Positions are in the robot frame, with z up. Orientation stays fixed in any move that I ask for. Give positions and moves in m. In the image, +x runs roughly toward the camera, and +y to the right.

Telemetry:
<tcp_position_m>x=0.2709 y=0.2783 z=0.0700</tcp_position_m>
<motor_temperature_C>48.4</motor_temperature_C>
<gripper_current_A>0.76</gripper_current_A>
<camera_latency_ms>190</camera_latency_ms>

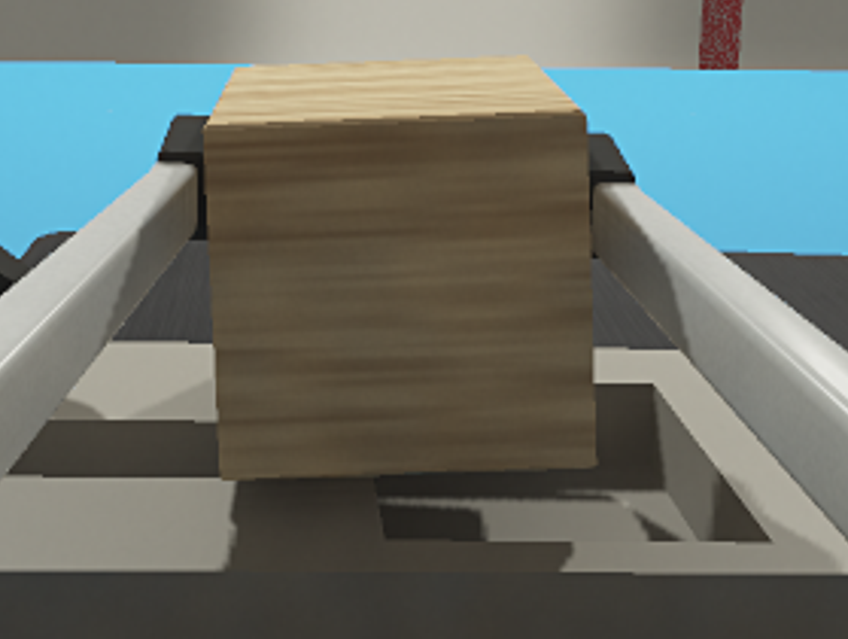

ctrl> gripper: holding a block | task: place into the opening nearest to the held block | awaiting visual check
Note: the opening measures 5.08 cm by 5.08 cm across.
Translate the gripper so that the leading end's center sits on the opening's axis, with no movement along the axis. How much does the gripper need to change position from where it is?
x=0.0053 y=0.0206 z=0.0000
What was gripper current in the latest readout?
0.76 A
